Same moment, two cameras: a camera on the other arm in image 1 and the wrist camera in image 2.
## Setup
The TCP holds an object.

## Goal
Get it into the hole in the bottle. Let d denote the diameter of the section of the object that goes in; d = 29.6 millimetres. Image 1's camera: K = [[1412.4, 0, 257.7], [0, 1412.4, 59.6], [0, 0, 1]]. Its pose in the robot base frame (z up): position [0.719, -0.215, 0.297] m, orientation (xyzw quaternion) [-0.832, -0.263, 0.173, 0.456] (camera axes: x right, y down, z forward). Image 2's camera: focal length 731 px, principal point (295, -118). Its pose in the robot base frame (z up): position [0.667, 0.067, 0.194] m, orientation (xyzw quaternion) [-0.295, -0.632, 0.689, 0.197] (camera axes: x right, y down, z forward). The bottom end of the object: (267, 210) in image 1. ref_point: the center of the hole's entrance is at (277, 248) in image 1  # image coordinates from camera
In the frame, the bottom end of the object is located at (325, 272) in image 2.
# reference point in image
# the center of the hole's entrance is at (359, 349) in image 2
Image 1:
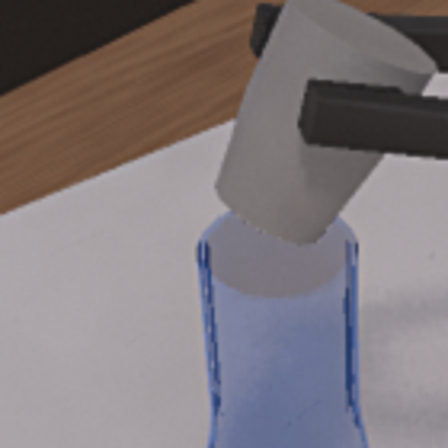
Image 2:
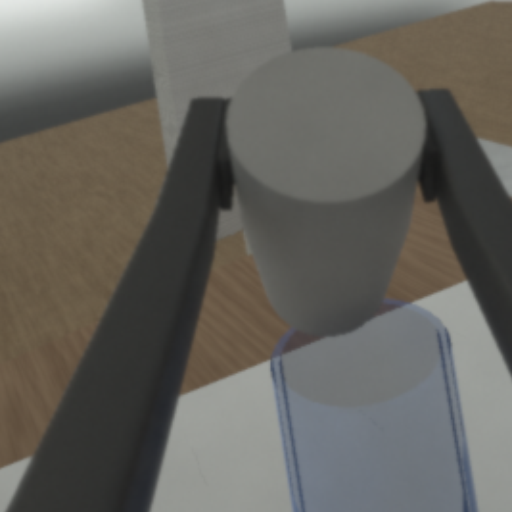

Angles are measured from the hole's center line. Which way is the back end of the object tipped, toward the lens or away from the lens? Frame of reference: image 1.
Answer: Away from the lens

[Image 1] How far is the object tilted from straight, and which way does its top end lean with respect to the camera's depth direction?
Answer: 14.2 degrees, top end away from the camera

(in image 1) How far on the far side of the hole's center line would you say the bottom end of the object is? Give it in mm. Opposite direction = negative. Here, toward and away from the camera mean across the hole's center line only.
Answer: -4.5
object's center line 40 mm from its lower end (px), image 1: (361, 35)
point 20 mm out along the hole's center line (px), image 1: (272, 169)
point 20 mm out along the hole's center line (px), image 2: (342, 239)
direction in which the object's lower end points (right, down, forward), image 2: [0.02, 0.87, 0.49]
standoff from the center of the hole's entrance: 13.4 mm
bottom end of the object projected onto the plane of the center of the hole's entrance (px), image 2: (336, 345)
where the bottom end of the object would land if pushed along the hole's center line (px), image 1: (270, 263)

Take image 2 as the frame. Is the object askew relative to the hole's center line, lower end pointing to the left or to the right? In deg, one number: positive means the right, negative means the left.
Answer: -5.9
